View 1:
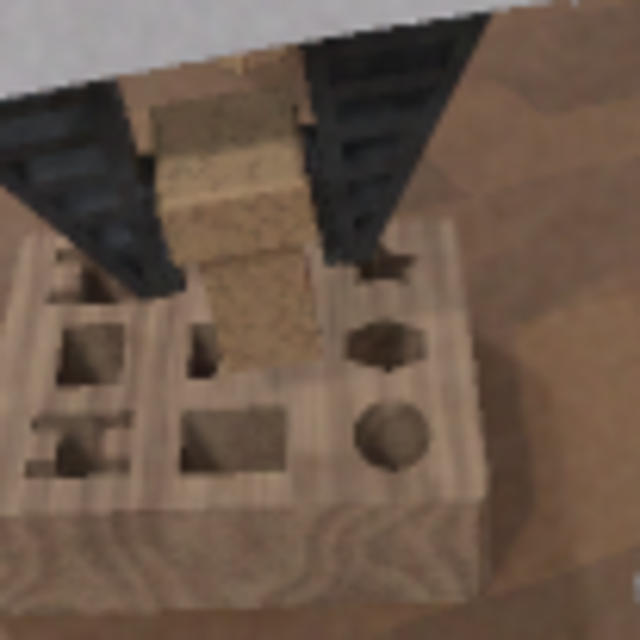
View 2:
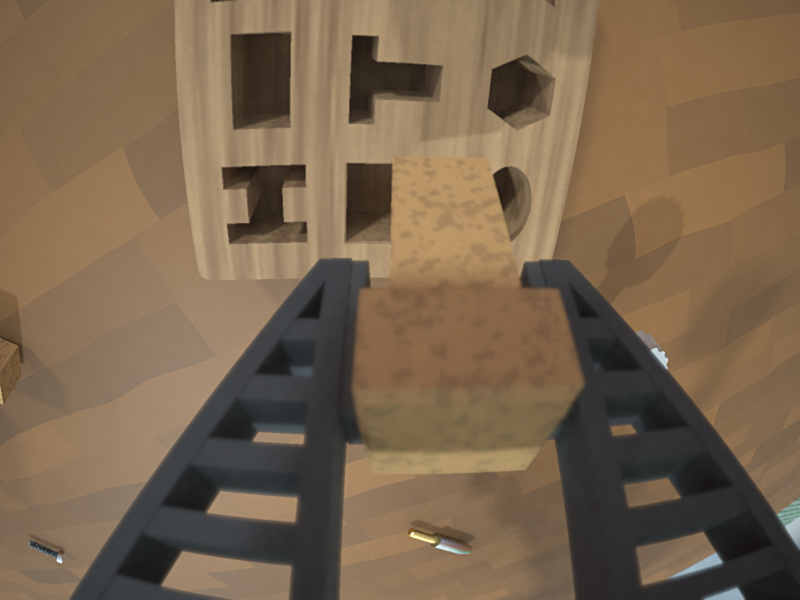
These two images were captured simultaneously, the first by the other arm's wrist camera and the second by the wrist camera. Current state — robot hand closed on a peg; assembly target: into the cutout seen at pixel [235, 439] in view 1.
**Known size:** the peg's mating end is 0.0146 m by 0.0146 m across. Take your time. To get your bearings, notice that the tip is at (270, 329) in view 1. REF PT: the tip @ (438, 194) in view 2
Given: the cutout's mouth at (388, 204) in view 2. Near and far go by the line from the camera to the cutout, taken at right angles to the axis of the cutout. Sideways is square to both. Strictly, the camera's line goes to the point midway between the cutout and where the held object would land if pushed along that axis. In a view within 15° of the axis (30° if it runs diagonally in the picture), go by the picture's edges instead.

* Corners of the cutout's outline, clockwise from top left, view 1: (184, 408), (289, 405), (288, 470), (179, 474)
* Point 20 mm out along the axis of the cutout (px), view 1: (228, 332)
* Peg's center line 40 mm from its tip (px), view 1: (228, 151)
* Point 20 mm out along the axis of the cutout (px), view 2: (402, 249)
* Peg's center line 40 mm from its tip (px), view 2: (458, 424)
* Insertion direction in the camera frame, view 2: [-0.13, -0.54, 0.83]
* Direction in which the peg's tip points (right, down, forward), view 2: [0.00, -0.76, 0.65]
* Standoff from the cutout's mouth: 15.1 mm
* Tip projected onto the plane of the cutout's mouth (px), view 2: (421, 168)
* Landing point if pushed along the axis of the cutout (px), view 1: (274, 408)
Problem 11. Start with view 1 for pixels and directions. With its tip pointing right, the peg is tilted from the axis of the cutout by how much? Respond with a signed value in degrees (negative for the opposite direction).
7
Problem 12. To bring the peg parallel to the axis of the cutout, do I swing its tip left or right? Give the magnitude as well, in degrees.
Left, 7°
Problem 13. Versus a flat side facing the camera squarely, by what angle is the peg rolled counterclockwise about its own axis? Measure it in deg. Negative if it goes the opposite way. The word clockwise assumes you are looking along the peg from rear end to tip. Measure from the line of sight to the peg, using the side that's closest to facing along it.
-5
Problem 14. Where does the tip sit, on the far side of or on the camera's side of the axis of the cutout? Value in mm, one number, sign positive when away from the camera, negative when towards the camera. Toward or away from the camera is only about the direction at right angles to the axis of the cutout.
7.4
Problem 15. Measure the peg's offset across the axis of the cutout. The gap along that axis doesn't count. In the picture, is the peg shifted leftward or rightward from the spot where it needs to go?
It's shifted rightward.
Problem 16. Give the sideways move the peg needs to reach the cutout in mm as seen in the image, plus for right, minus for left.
-6.4 mm
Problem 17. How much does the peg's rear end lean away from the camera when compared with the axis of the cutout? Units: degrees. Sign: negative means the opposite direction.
-17
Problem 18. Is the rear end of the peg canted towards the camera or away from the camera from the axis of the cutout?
Towards
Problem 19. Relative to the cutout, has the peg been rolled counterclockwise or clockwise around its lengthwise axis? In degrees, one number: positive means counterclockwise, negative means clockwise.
5
